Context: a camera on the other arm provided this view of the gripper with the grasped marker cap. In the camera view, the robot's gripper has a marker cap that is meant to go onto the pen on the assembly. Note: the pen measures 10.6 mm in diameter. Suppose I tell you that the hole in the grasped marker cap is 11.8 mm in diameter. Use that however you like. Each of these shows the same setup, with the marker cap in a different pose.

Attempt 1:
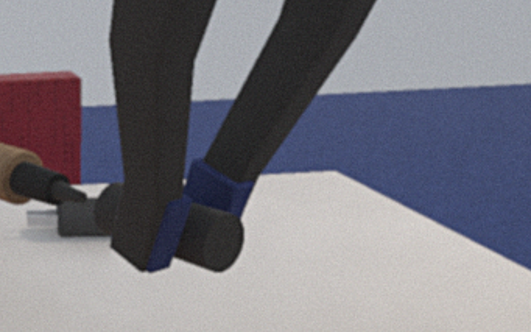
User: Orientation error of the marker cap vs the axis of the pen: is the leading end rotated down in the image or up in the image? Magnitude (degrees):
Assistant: 0 deg
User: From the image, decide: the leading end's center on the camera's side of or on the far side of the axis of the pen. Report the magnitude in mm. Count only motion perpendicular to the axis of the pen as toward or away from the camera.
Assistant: 0.0 mm
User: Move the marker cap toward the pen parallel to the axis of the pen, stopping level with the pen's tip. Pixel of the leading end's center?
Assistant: (83,198)

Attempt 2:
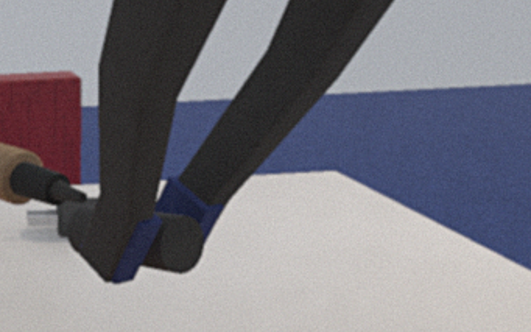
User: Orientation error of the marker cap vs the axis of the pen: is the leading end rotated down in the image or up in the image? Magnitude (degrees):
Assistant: down, 7 deg
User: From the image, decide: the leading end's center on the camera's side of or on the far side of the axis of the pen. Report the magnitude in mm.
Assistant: far side, 4.2 mm
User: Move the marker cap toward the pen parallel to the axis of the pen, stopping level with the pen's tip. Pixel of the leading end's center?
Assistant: (83,228)

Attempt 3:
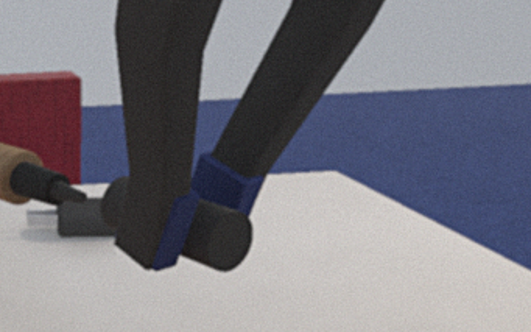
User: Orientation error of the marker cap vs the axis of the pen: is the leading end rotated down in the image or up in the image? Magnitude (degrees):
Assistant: up, 2 deg
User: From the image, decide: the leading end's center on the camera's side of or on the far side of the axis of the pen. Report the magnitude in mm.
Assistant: camera's side, 3.4 mm
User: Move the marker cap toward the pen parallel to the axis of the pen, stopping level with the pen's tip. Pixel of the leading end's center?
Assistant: (76,188)

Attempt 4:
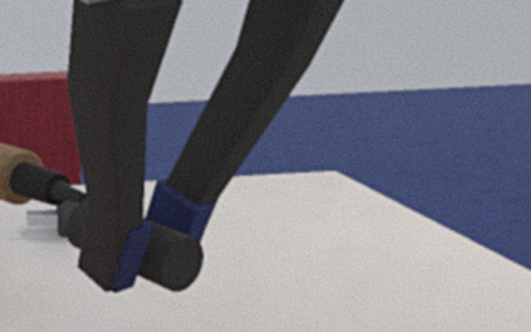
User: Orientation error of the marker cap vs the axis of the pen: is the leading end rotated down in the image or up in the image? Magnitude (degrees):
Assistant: up, 2 deg
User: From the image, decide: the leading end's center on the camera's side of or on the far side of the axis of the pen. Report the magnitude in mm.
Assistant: far side, 3.6 mm
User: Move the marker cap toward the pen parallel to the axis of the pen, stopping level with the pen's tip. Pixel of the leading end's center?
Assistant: (84,223)

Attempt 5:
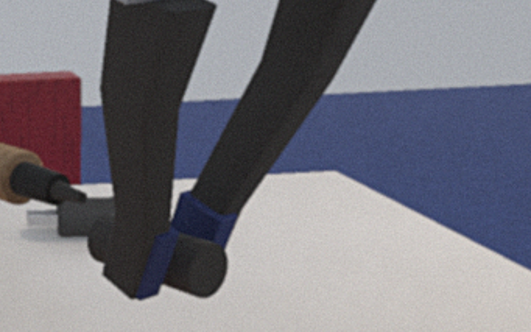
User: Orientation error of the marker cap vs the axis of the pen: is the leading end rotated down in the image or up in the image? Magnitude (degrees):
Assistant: down, 2 deg
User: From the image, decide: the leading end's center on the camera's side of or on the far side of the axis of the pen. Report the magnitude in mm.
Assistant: far side, 10.8 mm
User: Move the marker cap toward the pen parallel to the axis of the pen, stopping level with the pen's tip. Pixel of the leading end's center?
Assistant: (99,235)

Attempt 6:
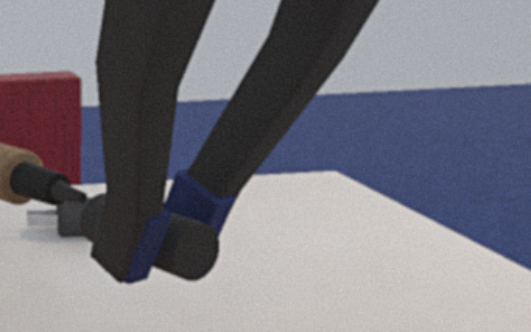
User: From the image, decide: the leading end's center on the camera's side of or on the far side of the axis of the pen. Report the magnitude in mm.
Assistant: far side, 2.3 mm
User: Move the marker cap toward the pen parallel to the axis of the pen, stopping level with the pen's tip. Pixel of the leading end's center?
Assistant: (84,212)

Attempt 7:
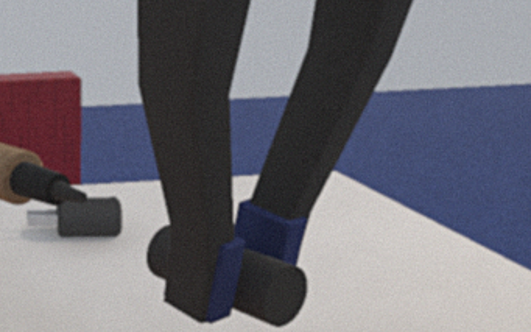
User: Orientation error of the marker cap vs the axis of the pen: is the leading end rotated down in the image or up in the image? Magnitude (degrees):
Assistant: up, 1 deg
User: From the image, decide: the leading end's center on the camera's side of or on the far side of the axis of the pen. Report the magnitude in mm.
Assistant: far side, 5.8 mm
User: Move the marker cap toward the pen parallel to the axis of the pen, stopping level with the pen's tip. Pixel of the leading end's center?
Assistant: (89,223)
